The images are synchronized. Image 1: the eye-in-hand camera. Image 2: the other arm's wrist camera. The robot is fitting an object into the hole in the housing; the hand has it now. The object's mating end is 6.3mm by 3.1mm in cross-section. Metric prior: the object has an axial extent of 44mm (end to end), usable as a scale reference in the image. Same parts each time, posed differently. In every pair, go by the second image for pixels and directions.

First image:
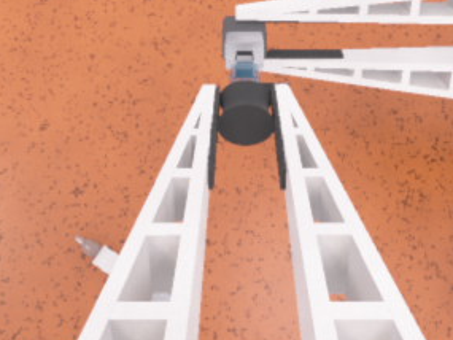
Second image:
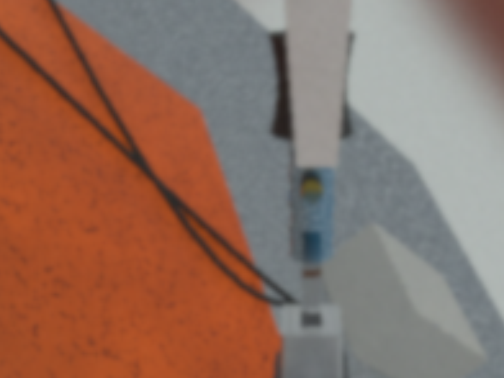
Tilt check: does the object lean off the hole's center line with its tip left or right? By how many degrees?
0°
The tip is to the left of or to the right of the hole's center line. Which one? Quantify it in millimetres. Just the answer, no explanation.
0.0 mm
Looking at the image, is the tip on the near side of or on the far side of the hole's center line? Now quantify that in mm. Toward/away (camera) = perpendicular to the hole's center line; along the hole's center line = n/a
0.0 mm
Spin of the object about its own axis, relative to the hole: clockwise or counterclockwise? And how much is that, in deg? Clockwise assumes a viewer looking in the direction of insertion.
0°
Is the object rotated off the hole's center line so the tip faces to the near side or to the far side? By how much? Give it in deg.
0°
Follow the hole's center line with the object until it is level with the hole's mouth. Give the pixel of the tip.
(311, 319)

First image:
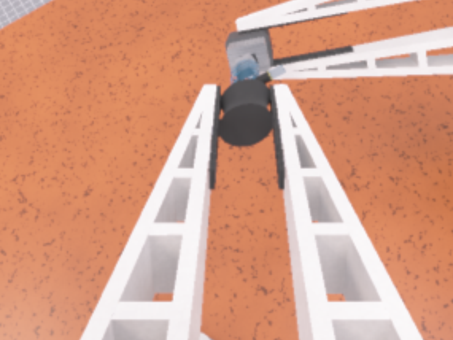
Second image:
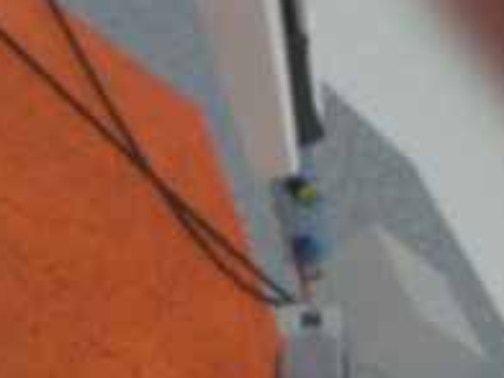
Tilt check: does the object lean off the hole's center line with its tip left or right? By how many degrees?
10° right
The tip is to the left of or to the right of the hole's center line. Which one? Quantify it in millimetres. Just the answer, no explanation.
1.0 mm right
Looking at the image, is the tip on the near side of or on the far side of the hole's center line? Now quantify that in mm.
0.9 mm to the far side
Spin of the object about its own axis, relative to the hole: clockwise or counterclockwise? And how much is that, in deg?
17° counterclockwise
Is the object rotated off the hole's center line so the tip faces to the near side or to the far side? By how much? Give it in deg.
2° to the far side
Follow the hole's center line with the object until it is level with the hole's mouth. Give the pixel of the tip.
(316, 317)

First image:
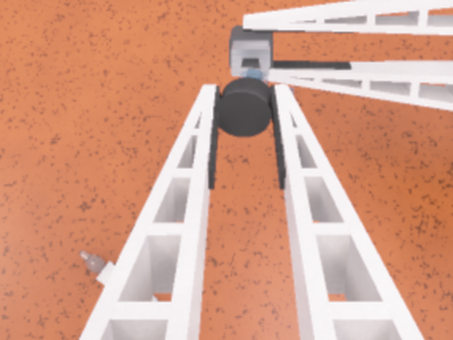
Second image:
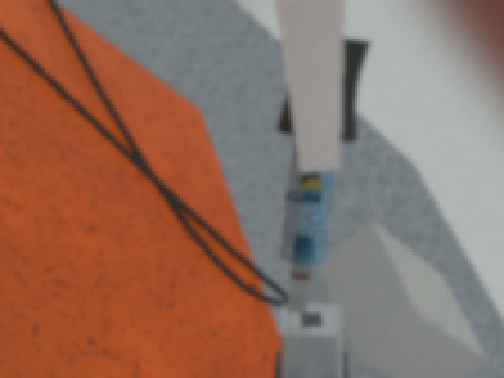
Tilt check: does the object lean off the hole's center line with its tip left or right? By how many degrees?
7° left
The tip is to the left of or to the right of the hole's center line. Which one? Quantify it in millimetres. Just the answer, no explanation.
2.6 mm left
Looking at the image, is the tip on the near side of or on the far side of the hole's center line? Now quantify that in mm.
1.9 mm to the near side
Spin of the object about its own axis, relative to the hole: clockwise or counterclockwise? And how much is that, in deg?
0°
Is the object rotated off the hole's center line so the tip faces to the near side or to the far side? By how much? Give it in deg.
4° to the near side
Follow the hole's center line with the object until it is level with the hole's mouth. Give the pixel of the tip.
(296, 323)
